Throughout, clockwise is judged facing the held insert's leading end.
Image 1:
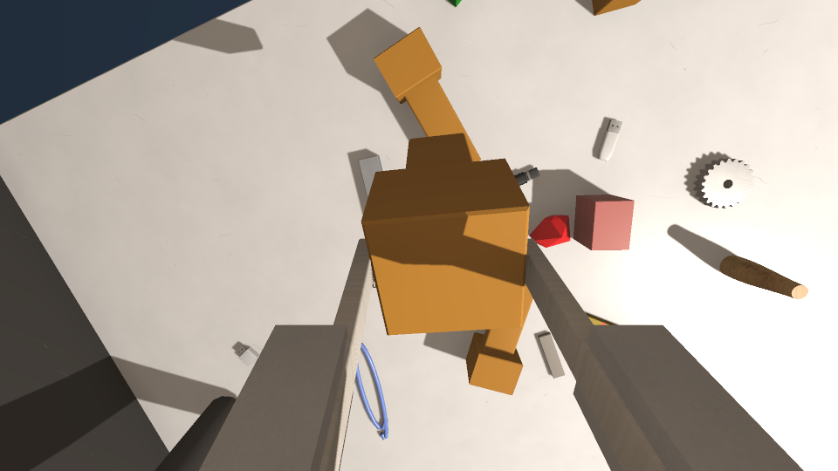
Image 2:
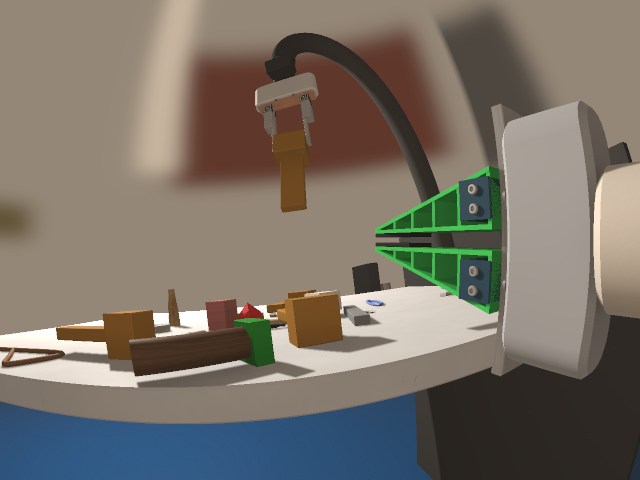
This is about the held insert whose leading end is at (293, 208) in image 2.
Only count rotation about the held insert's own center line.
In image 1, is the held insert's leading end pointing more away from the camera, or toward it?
away
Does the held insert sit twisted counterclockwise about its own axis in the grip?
no
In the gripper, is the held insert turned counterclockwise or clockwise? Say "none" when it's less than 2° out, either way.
clockwise
